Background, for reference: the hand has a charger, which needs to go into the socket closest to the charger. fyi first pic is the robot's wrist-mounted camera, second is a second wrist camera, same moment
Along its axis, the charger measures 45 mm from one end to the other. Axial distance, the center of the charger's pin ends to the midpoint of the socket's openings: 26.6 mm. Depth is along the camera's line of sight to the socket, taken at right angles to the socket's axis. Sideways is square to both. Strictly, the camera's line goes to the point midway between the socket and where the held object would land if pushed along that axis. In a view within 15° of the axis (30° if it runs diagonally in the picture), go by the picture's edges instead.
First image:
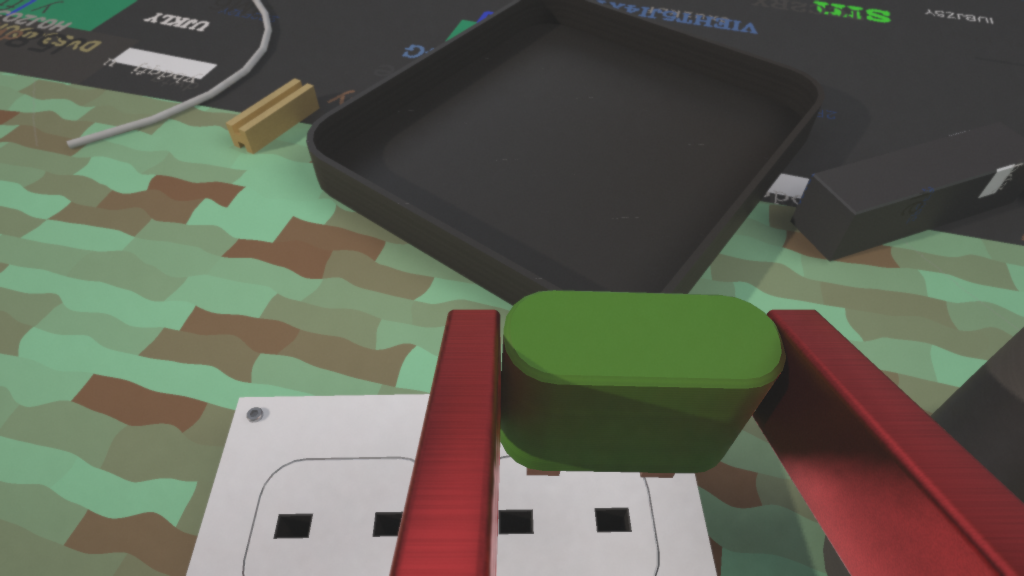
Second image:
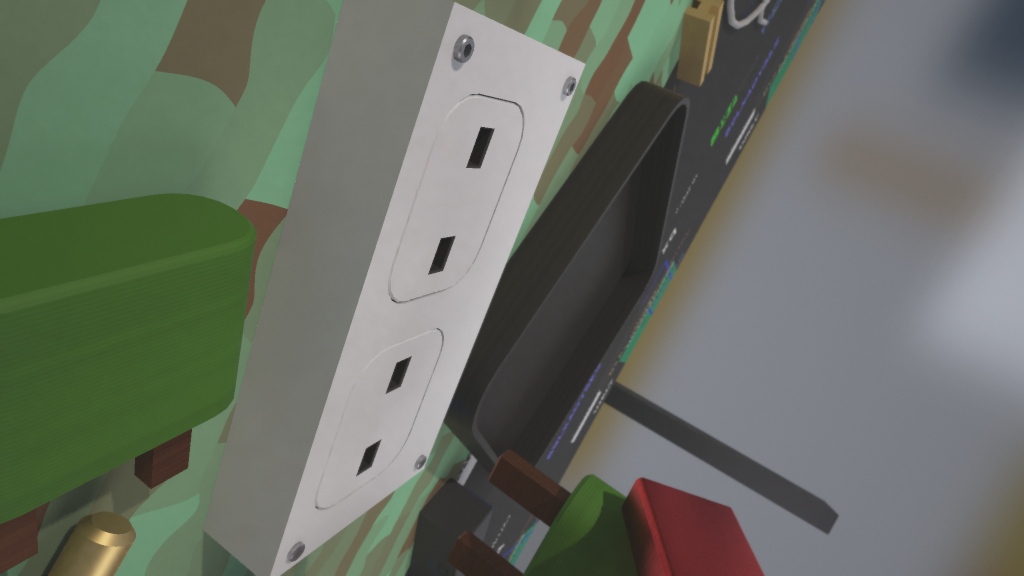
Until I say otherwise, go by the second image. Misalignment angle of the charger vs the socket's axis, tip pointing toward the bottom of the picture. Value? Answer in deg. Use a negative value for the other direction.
-3

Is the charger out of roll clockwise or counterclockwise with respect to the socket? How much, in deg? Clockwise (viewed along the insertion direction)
clockwise, 1°

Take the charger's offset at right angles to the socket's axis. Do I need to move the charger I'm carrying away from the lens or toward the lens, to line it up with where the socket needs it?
I need to move it toward the lens.

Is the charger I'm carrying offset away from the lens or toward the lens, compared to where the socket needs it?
It's offset away from the lens.

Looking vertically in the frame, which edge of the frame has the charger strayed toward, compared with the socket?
The bottom edge

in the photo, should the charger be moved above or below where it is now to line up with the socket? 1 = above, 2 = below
1
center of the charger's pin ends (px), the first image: [598, 467]
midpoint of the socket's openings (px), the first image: [564, 520]
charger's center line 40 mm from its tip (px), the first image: [638, 352]
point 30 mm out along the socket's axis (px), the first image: [574, 461]
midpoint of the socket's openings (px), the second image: [383, 417]
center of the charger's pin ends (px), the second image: [476, 505]
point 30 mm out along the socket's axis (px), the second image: [498, 496]
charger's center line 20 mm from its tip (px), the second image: [557, 567]
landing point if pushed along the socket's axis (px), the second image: [377, 435]
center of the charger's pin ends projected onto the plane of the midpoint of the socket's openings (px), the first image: [586, 519]
